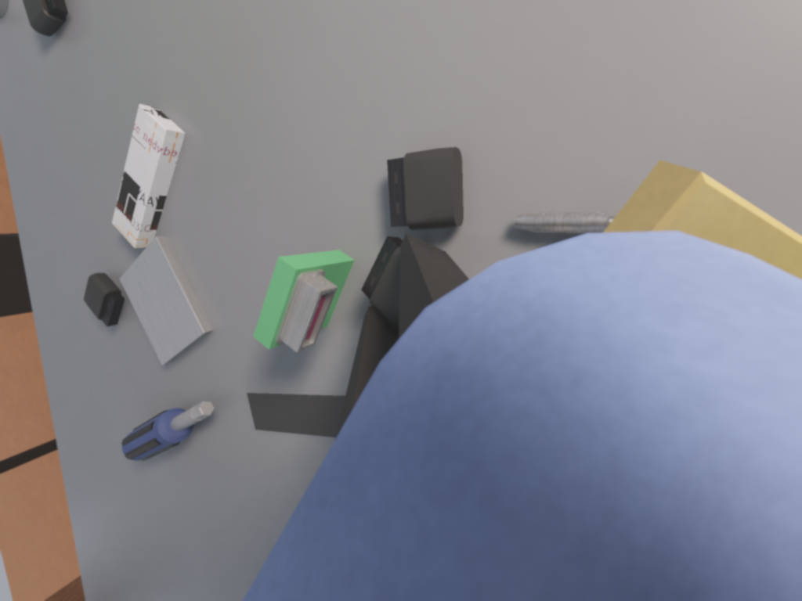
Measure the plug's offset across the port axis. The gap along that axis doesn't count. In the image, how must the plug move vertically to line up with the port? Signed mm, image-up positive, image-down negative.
-32 mm
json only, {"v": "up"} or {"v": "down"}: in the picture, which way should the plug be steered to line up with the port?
{"v": "down"}
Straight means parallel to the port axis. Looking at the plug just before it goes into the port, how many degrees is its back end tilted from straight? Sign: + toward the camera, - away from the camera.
+12°
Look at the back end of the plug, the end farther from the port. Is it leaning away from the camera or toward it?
Toward it
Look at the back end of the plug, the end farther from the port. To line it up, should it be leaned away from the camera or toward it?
Away
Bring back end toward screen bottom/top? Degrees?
Toward screen top, 11°
